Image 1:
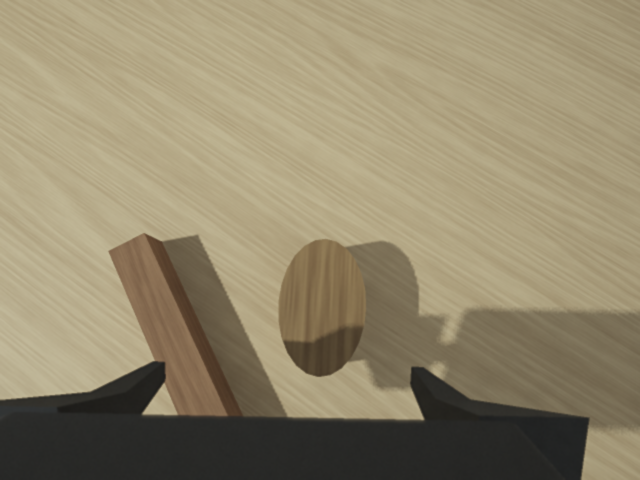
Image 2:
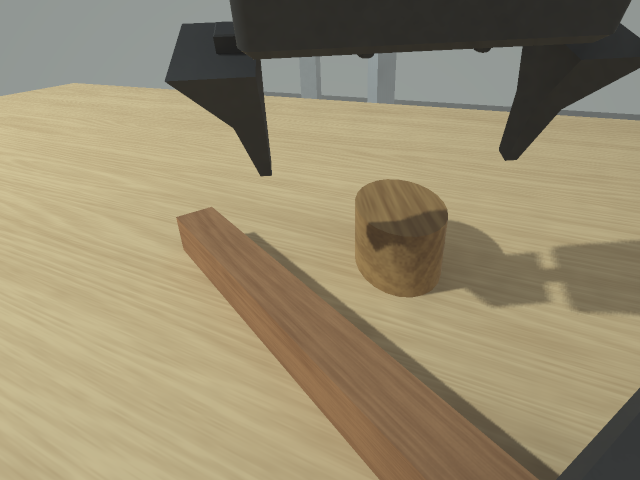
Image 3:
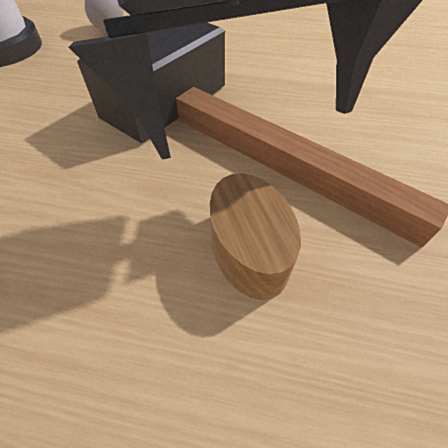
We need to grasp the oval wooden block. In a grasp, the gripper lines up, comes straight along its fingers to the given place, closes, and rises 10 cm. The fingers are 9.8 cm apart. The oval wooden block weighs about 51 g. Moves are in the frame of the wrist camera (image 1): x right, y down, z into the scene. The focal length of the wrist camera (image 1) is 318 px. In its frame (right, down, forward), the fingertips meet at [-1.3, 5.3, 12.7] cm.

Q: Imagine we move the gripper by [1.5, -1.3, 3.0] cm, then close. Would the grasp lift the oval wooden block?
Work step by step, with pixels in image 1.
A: Open fingertips: [226, 320] and [424, 324]
Their height above the table: 4.0 cm
Way in: clear.
Between the pads: nothing. They close 0.5 cm short of it.
Answer: No
